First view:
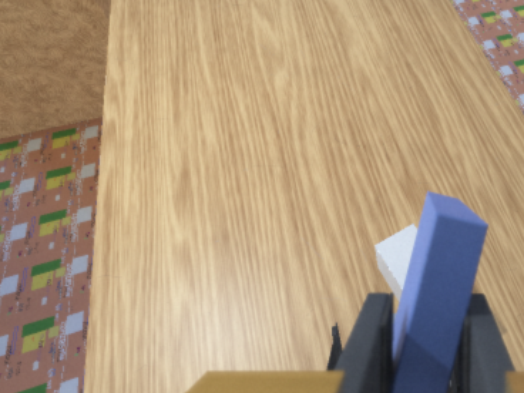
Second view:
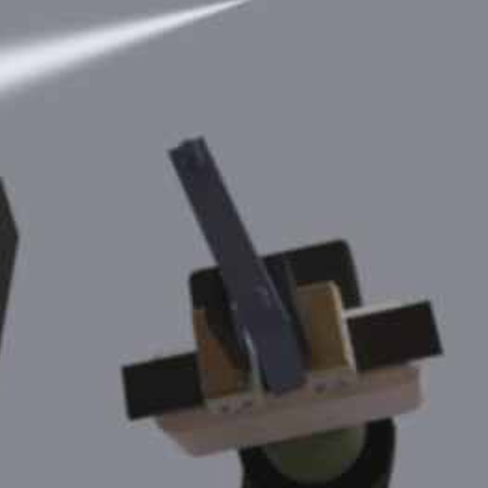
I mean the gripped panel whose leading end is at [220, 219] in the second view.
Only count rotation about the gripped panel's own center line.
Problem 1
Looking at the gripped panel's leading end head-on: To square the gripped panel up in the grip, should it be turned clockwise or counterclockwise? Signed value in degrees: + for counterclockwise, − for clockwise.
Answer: -13

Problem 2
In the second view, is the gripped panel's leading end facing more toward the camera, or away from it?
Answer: Toward
